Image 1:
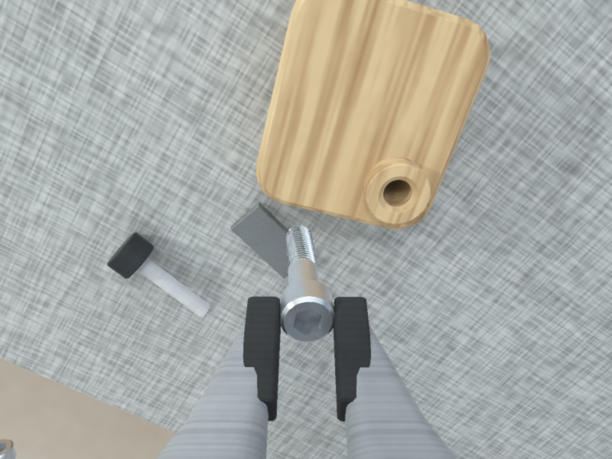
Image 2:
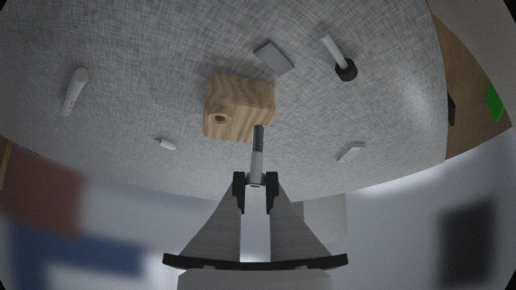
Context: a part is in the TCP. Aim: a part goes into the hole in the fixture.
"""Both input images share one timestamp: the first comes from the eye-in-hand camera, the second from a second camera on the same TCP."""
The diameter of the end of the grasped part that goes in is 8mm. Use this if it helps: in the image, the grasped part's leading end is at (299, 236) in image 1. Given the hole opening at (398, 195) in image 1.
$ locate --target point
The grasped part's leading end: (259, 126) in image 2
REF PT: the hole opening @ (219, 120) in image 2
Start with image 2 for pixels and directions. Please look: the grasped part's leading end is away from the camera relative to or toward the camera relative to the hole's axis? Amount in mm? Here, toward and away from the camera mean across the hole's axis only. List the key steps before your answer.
Image 2: tip at (259, 126), hole at (219, 120)
Image 1: tip at (299, 236), hole at (398, 195)
Let g be the gap along the axis, d the offset away from image 2's camera, and s the offset to the right in image 2
s ≈ 30.2 mm
In image 2 it looks 0.8 mm out along the axis: 0.85 g + 0.52 d - 0.06 s = 0.8
In image 1 it looks -2.9 mm out along the axis: 0.41 g - 0.72 d - 0.55 s = -2.9
Solving: g = 10.9 mm, d = -12.8 mm
=> toward, 12.8 mm
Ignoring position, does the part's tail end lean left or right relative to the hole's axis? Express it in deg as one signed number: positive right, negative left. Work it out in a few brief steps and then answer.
Tip at (259, 126)
30 mm back along its center line: (256, 167)
If it were straight, that would be at (258, 167)
The difference has a component of 2.0 px left
At about 1.54 px/mm, that's 2.0 / 1.54 = 1.3 mm
Its tail end leans asin(1.3 / 30) = 2° that way, so its tip points right
=> -2
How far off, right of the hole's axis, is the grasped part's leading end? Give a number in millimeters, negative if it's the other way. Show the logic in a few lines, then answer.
Tip at (259, 126), hole at (219, 120)
Gap along the axis ≈ 11.1 mm
Pushed straight in, it lands at (259, 114)
Its miss has a component of 39.3 px right
Scale that way ≈ 1.3 px/mm
Offset = 39.3 / 1.3 = 30.2 mm
=> 30.2
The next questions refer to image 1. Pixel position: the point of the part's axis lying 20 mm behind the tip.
(302, 270)
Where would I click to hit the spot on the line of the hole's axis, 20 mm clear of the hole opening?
(412, 221)
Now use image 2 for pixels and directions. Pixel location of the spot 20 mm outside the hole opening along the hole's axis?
(216, 142)
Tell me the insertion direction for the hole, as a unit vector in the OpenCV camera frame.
[0.02, -0.91, 0.41]
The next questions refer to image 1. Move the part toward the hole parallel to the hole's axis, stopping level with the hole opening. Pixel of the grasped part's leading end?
(298, 221)
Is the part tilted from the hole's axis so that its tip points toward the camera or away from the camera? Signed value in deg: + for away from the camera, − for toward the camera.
-1
